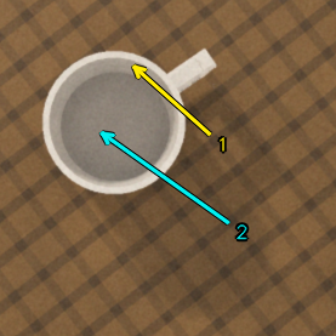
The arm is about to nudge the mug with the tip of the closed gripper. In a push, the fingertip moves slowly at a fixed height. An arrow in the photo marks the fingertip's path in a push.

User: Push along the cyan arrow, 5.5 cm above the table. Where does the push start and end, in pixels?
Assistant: From [227, 222] to [102, 133]

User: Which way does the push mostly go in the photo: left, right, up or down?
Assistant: left

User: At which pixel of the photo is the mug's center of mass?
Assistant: [122, 119]

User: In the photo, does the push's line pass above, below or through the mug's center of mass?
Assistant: Below it

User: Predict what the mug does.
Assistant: It slides, and turns clockwise by about 20° (seen from above).
